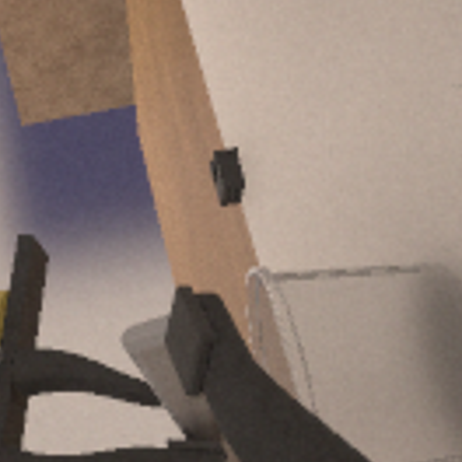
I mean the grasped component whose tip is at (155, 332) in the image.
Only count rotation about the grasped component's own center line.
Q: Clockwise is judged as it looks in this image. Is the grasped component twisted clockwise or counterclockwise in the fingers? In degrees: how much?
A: 18 deg counterclockwise
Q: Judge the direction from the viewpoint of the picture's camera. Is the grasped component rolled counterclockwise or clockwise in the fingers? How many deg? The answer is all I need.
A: 18 deg counterclockwise
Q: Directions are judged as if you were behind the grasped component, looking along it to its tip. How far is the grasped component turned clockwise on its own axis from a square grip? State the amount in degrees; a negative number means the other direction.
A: +18
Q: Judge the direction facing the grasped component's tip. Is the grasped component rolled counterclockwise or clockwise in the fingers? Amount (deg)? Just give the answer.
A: 18 deg counterclockwise
